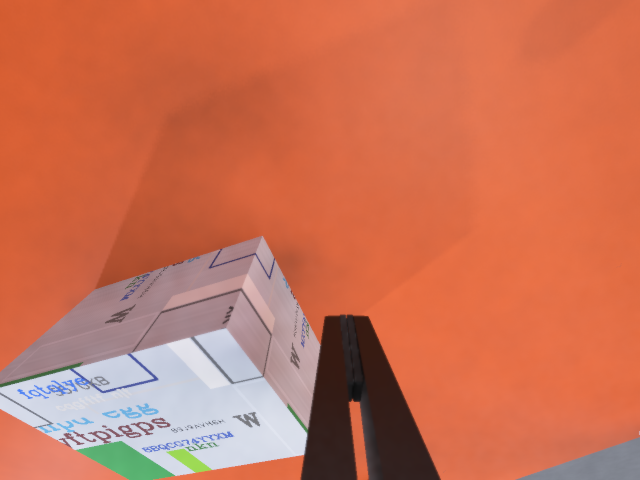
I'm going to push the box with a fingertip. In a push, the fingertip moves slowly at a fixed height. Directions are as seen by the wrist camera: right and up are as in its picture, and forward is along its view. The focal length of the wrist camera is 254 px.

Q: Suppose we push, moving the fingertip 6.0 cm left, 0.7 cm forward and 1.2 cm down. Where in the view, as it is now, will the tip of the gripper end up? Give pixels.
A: (194, 348)

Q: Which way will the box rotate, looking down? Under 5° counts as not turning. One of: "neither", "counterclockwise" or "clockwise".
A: counterclockwise
